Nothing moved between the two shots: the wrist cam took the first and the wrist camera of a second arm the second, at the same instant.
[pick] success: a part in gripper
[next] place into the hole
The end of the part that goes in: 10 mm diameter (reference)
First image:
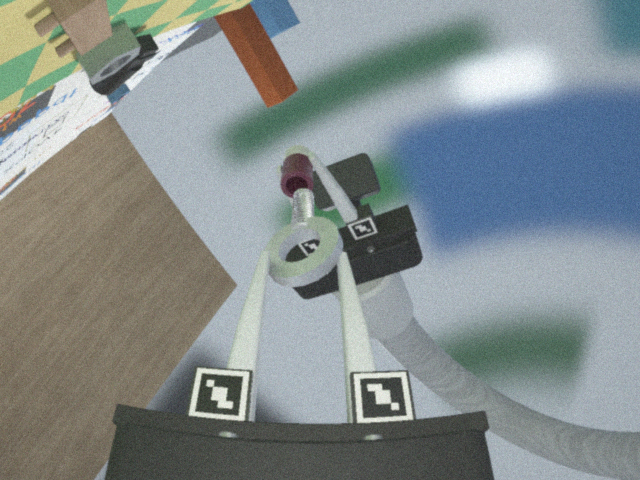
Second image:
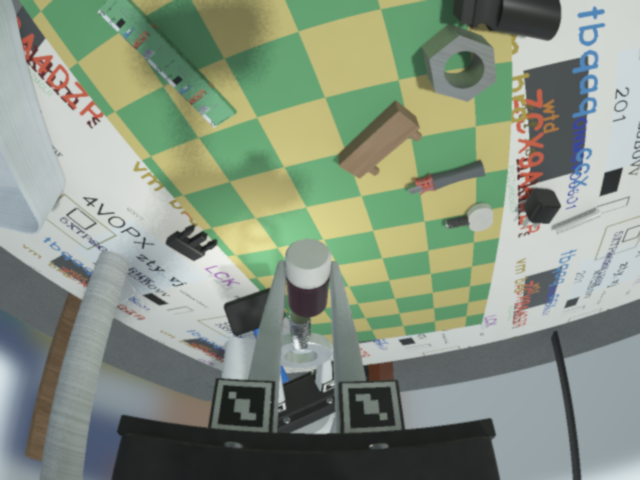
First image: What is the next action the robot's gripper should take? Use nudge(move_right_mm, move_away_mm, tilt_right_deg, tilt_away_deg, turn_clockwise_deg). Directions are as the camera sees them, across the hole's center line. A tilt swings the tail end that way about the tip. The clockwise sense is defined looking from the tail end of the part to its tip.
nudge(-3.6, 0.3, 0, 0, 0)
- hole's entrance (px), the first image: [296, 185]
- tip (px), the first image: [303, 196]
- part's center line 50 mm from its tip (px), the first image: [301, 274]
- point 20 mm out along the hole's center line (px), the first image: [295, 209]
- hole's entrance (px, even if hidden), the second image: [307, 301]
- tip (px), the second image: [300, 315]
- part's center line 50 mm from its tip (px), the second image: [301, 361]
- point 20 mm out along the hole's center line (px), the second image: [307, 324]
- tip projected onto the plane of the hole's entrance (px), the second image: [299, 304]
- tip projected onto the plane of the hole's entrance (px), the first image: [303, 185]
